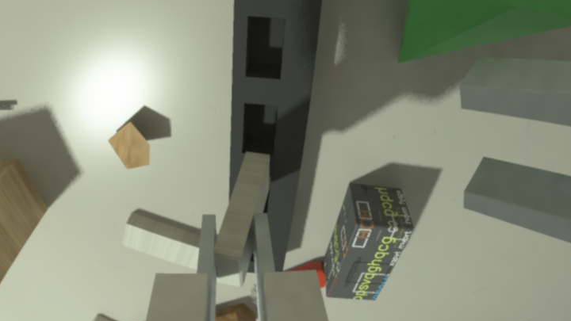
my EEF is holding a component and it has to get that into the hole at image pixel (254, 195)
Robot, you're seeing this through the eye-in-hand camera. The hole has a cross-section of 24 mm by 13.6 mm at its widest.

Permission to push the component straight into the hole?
Not yet. Tilt the component's tail end 7° right and 9° toward the camera, pivoting on its tip. Turn it 3° clockwise, as seen from its tail end. Shift the component 17.7 mm away from the camera. Then guide it straight in.
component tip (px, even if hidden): (258, 169)
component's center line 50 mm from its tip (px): (228, 268)
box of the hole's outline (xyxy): [238, 174, 271, 216]
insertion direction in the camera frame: [0.13, -0.53, 0.84]
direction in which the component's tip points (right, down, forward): [0.26, -0.64, 0.72]
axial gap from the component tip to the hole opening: 3.0 mm
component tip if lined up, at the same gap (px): (254, 200)
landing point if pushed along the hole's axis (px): (258, 165)
